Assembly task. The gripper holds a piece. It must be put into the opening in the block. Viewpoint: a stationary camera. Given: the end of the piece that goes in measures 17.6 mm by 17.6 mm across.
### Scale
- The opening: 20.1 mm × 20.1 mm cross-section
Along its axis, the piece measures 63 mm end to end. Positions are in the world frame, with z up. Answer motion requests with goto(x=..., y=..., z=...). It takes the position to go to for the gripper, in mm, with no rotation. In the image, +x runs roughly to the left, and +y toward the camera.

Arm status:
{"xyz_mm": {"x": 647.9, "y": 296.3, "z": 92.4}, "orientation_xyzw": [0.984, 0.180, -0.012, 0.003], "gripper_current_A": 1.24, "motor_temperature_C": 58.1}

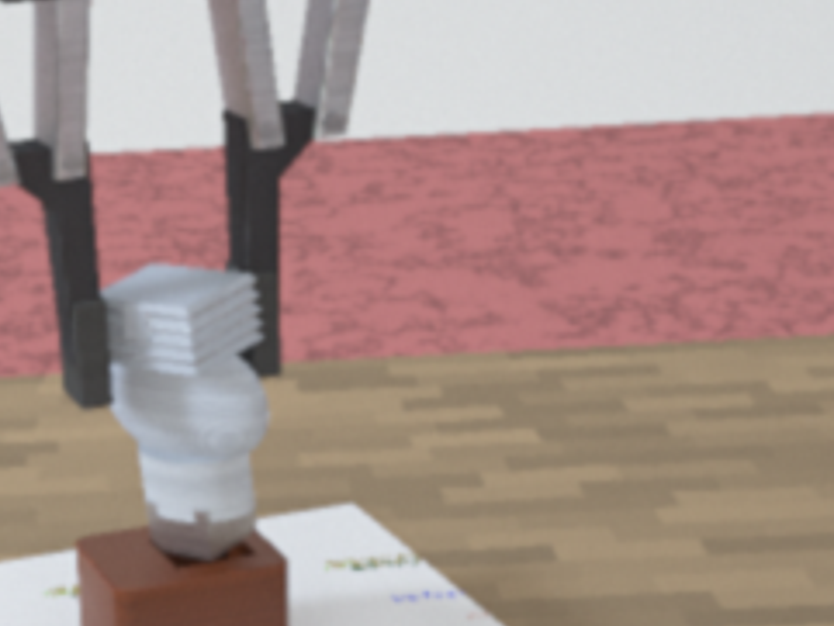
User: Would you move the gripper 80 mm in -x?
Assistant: goto(x=567.9, y=296.3, z=92.4)
